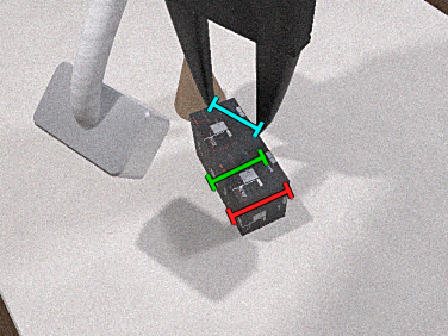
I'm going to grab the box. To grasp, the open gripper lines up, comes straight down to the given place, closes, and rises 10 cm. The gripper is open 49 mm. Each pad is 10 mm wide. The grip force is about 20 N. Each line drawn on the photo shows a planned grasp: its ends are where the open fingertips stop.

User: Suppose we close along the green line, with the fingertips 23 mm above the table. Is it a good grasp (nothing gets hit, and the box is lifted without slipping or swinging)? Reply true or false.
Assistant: true
